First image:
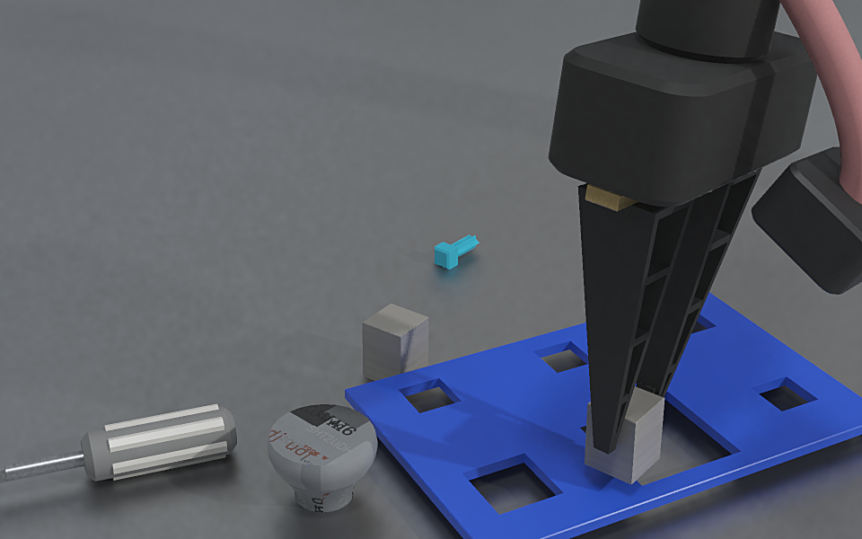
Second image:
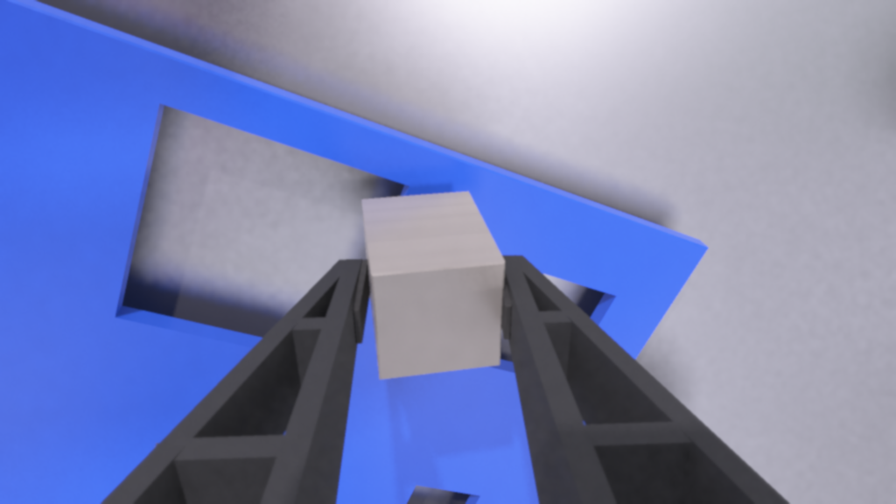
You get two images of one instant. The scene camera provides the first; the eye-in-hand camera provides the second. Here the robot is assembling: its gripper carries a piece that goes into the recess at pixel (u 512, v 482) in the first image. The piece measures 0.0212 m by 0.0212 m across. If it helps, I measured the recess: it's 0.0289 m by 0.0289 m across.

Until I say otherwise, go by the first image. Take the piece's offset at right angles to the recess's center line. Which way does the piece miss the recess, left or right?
right
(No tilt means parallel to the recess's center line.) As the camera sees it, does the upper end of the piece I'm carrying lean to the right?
No
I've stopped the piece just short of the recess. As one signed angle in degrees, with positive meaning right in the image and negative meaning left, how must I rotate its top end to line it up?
2°
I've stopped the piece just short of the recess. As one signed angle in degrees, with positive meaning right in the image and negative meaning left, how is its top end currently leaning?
-2°
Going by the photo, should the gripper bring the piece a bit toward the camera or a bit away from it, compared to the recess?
A bit toward the camera, 10 mm.
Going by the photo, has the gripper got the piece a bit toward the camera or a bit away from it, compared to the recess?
A bit away from the camera, 10 mm.
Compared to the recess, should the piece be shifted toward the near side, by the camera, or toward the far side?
Toward the near side, 10 mm.
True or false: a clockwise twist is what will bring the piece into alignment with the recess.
True
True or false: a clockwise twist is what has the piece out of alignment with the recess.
False
